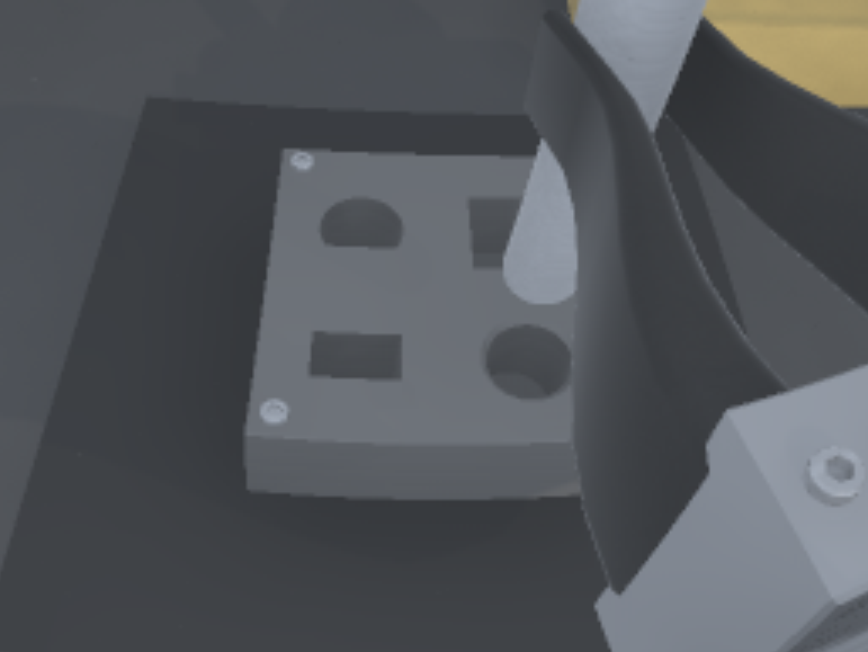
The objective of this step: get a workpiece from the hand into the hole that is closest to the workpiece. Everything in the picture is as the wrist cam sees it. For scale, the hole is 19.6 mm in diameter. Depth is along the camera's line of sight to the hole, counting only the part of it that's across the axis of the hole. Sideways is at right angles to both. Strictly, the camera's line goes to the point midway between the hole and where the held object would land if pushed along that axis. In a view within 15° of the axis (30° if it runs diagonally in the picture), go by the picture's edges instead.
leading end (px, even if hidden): (541, 271)
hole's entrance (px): (530, 357)
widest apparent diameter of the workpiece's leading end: 61 px
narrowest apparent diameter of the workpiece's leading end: 54 px
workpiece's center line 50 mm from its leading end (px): (596, 133)
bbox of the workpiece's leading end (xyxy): [510, 244, 571, 299]
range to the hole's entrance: 20.3 cm
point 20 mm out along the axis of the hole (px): (551, 307)
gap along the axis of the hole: 2.39 cm
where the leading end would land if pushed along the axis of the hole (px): (518, 334)
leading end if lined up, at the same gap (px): (555, 296)
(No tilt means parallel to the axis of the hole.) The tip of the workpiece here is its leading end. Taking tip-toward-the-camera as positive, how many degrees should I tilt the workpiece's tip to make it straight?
11 degrees
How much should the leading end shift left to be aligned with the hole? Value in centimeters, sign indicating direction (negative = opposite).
-0.46
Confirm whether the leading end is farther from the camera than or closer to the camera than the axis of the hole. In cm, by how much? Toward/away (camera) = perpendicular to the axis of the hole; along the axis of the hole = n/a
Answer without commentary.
farther, 0.50 cm
